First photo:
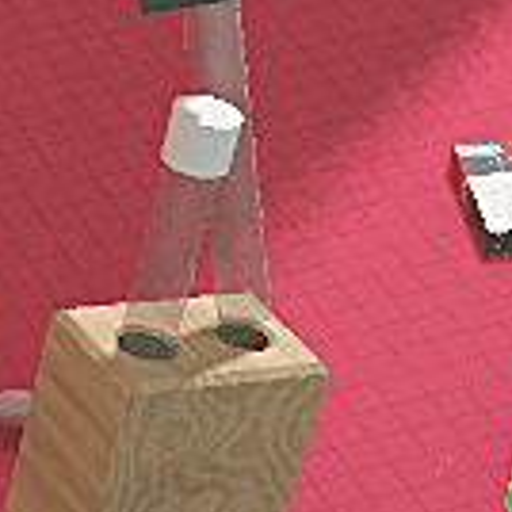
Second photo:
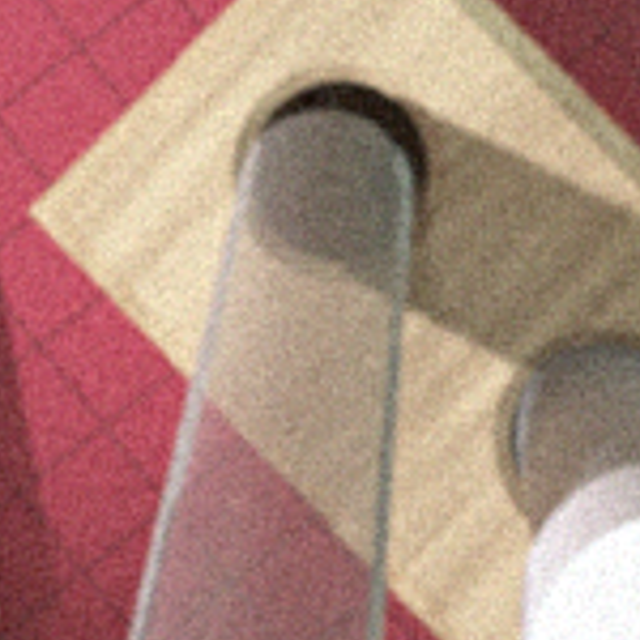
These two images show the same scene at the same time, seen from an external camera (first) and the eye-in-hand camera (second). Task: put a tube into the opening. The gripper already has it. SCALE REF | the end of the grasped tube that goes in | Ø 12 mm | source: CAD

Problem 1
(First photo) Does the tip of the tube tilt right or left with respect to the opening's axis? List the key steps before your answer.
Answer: Tip at (245, 318)
50 mm back along its center line: (220, 102)
If it were straight, that would be at (304, 114)
The difference has a component of 84.1 px left
At about 4.7 px/mm, that's 84.1 / 4.7 = 17.9 mm
Its back end leans asin(17.9 / 50) = 21° that way, so its tip points right
So: right
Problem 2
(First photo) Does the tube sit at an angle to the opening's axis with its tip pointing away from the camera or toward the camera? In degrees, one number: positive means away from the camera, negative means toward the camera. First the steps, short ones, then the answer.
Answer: If it were straight, the tube would be seen about 63° from end-on
It's seen about 67° from end-on
Its back end leans 67 - 63 = 4° away from the camera, so its tip points toward the camera
So: -4
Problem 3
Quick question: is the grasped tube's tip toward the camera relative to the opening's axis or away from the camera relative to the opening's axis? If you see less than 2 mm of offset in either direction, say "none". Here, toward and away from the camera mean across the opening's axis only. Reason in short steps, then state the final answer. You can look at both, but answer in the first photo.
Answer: Tip at (245, 318), opening at (243, 332)
Gap along the axis ≈ 3.3 mm
Pushed straight in, it lands at (241, 330)
Its miss has a component of 1.6 px away from the camera
Scale that way ≈ 2.08 px/mm
Offset = 1.6 / 2.08 = 0.8 mm
So: none
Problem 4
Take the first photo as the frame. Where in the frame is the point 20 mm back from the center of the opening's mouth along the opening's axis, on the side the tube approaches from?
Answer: (266, 254)
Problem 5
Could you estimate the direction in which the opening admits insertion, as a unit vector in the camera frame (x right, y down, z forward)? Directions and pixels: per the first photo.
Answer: [-0.20, 0.79, 0.58]
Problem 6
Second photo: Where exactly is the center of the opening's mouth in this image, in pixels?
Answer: (339, 171)
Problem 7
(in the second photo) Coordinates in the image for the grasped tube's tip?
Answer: (326, 185)
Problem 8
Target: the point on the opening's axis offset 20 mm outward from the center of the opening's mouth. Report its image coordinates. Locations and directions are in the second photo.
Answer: (324, 196)
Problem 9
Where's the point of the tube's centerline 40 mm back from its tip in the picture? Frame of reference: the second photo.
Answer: (275, 524)
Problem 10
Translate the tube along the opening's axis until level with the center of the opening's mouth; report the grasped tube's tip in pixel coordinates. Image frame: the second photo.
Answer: (329, 181)
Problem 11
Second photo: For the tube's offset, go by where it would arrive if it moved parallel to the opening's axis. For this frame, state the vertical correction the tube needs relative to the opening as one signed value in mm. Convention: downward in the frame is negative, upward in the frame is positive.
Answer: +0.7 mm
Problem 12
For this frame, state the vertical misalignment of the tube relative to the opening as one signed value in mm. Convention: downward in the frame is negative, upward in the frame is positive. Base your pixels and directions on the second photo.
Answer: -0.7 mm
